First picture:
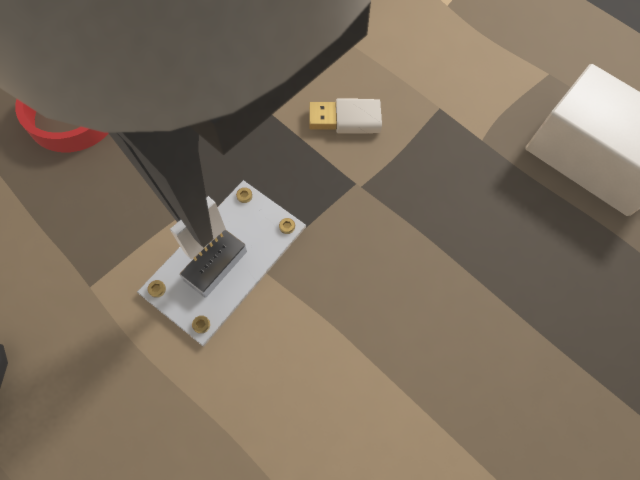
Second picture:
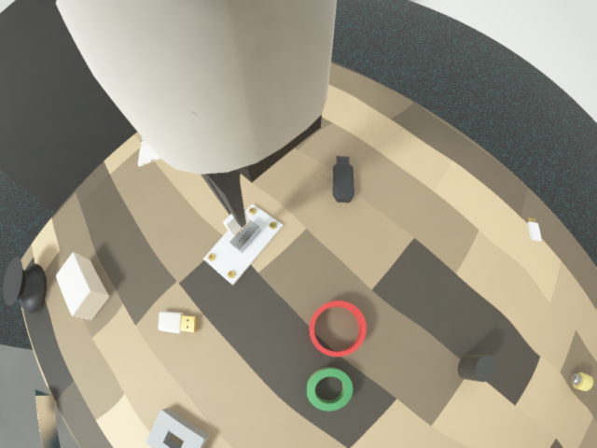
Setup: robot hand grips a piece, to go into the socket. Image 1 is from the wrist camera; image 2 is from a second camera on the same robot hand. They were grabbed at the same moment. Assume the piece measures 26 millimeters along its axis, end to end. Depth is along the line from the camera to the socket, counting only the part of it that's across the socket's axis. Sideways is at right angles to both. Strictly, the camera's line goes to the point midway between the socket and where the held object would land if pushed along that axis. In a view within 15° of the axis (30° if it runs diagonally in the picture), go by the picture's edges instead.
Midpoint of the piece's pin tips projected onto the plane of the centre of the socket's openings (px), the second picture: (244, 235)
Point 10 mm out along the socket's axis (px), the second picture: (241, 229)
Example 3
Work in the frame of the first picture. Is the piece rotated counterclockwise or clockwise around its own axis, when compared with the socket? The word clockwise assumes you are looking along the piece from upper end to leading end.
Clockwise
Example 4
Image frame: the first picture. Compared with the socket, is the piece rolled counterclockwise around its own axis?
No
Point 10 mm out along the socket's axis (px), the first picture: (208, 249)
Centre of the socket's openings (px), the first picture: (212, 259)
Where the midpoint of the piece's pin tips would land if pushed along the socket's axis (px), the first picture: (212, 257)
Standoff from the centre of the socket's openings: 9.5 mm
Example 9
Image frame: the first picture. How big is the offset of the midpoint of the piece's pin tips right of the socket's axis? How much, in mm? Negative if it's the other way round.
0.3
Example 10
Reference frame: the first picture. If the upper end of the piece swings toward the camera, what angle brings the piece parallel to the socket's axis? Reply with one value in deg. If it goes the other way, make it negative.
2
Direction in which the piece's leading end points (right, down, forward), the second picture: [0.00, 0.41, 0.91]
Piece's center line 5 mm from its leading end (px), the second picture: (240, 227)
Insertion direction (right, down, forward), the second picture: [0.04, 0.43, 0.90]
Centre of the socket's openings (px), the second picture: (244, 234)
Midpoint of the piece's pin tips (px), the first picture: (208, 247)
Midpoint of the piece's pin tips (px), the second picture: (241, 230)
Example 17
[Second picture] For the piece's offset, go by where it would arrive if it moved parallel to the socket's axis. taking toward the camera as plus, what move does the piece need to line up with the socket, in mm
-0.7 mm
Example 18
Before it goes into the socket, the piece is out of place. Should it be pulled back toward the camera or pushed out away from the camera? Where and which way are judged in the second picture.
Pushed out
